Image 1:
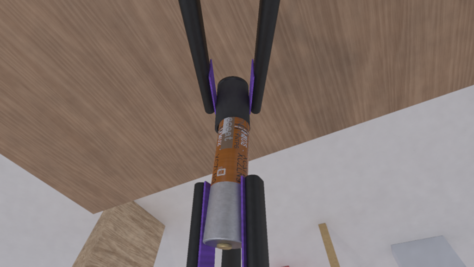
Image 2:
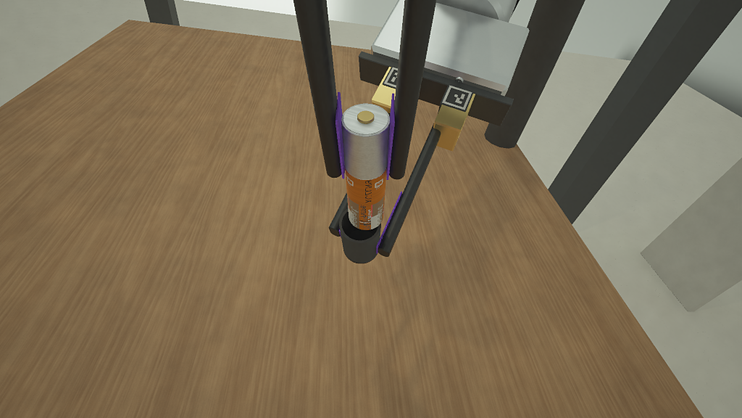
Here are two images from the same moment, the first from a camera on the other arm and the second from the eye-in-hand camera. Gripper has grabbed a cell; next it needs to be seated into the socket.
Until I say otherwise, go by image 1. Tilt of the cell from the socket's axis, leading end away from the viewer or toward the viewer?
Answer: away
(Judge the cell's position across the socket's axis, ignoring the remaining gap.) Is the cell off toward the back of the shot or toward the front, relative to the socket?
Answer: Toward the front
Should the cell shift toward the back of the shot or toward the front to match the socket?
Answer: Toward the back
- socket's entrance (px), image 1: (232, 129)
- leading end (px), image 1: (234, 126)
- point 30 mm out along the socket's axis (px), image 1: (231, 174)
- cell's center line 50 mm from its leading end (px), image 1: (227, 209)
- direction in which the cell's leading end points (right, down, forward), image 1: [0.06, -0.78, 0.62]
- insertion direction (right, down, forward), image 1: [0.00, -0.85, 0.52]
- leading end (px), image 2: (366, 215)
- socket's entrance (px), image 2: (360, 223)
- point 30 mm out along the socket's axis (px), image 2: (359, 195)
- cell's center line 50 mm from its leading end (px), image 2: (365, 147)
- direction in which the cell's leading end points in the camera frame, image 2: [-0.01, 0.57, 0.82]
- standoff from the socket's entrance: 1.3 mm
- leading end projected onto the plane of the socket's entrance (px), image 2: (366, 216)
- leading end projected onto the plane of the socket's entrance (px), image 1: (234, 124)
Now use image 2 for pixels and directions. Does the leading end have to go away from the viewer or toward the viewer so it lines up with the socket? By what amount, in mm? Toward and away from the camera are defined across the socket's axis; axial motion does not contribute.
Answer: toward, 3.8 mm
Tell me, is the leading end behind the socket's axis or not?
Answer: yes
